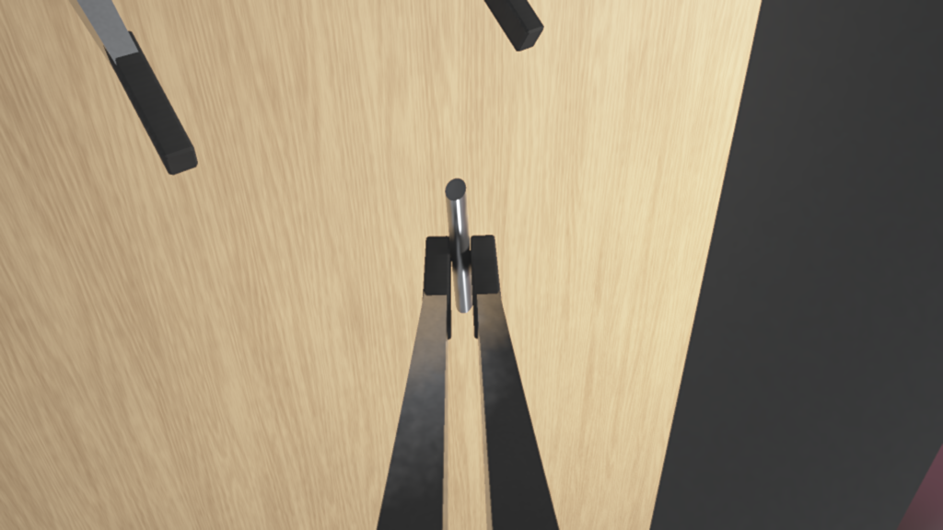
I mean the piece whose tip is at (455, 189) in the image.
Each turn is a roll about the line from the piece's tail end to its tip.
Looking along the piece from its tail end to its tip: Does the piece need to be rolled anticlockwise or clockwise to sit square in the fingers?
clockwise
